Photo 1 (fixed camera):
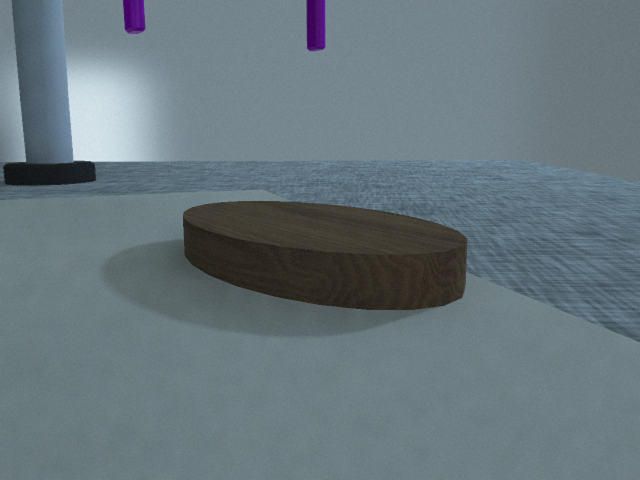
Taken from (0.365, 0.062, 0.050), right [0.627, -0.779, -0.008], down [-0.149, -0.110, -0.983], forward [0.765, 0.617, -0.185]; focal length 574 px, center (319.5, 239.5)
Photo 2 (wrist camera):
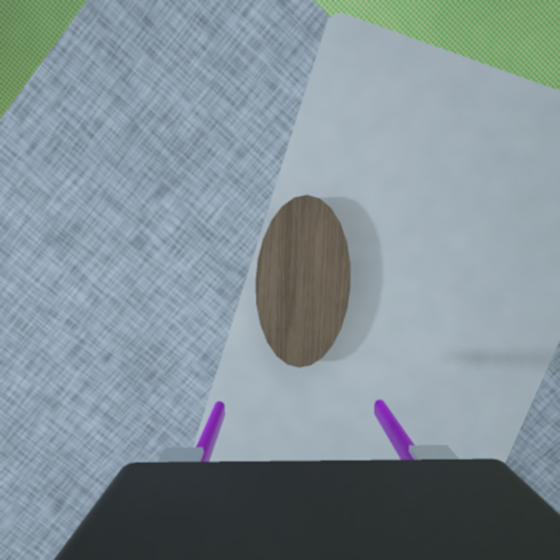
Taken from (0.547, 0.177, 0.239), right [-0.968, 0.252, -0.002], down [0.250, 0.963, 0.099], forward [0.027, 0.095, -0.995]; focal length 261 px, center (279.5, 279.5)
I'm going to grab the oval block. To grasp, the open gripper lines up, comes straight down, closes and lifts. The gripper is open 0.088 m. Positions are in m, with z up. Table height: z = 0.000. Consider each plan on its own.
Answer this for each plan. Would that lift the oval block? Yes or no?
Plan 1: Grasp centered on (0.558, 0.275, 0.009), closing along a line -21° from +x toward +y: No
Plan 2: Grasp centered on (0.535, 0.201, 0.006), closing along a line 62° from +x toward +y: No
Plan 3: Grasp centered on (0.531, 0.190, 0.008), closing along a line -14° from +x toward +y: Yes
